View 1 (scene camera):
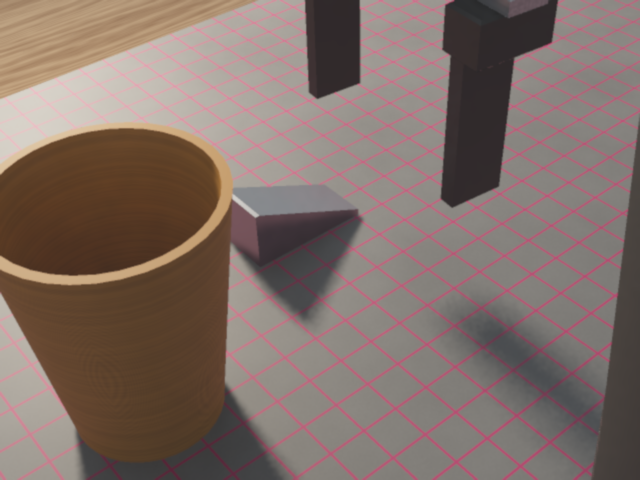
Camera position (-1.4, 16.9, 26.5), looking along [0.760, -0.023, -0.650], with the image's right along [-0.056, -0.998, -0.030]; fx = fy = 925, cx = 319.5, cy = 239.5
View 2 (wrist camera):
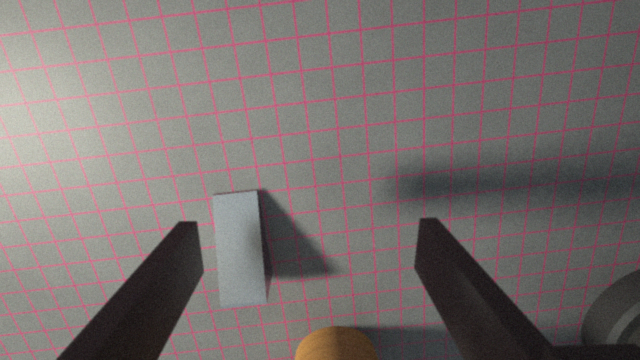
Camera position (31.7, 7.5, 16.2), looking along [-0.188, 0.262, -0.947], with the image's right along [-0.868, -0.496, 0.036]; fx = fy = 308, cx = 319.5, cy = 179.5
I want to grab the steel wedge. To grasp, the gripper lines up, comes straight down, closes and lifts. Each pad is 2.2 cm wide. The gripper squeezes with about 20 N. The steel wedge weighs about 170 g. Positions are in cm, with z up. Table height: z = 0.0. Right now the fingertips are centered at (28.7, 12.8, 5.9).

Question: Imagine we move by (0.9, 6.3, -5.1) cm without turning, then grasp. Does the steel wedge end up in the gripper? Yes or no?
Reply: Yes

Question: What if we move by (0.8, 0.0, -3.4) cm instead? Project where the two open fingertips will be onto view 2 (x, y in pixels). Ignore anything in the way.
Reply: (207, 201) and (378, 199)

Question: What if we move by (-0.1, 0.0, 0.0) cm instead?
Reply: (203, 248) and (418, 244)
